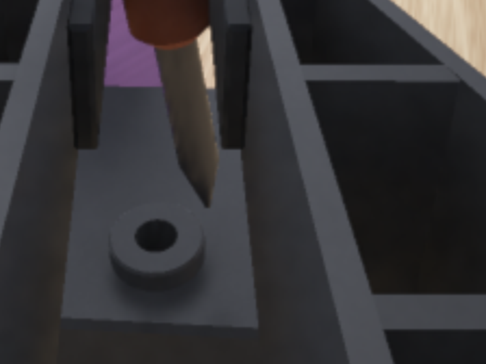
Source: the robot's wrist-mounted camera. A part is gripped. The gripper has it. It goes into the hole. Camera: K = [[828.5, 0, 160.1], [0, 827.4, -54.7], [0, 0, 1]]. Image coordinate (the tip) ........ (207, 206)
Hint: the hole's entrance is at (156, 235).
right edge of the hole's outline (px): (177, 234)
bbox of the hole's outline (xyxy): [134, 219, 177, 252]
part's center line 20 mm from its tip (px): (185, 92)
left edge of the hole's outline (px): (134, 236)
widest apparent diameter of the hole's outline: 43 px
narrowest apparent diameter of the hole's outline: 33 px
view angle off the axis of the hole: 43 degrees
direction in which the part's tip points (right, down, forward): [0.17, 0.88, 0.44]
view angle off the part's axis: 46 degrees
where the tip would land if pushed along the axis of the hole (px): (208, 232)
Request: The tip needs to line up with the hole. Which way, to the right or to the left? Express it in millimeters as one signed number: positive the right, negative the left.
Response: -7.6
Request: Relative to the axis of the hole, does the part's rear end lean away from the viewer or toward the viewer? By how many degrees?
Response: 1 degree away
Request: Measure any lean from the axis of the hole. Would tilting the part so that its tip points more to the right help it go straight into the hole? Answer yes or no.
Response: no
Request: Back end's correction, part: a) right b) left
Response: a
